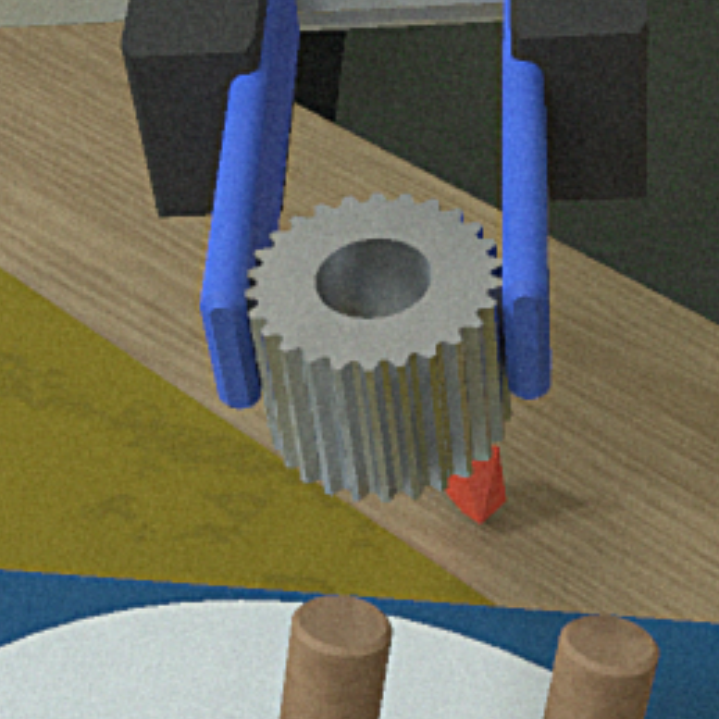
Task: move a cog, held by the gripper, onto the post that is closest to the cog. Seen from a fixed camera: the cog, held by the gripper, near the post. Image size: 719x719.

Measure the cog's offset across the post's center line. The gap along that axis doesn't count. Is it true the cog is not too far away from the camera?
No

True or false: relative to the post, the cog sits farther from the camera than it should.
True

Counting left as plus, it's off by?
-1.8 mm

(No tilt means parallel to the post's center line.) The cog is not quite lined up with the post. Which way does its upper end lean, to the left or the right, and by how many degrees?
To the left, 11°

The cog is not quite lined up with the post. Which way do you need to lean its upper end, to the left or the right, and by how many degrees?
To the right, 11°

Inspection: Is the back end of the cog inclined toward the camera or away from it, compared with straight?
The back end is inclined 17° toward the camera.
